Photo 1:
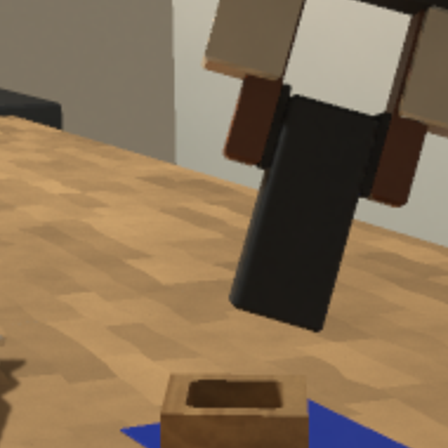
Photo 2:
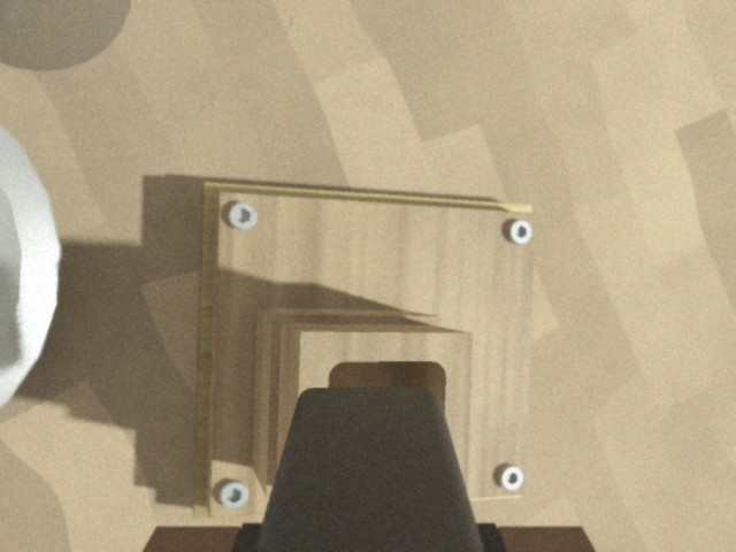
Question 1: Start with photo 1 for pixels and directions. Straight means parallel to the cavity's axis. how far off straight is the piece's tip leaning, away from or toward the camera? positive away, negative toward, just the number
-10.3°
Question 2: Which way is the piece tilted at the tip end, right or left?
Left
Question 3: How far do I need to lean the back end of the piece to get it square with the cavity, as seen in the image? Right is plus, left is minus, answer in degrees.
-16.7°
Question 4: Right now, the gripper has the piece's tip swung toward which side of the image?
Left
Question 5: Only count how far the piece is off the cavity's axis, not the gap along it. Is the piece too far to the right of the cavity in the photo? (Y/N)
Y
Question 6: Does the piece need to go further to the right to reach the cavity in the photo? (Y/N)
N
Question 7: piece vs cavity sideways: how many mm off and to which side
9 mm, right
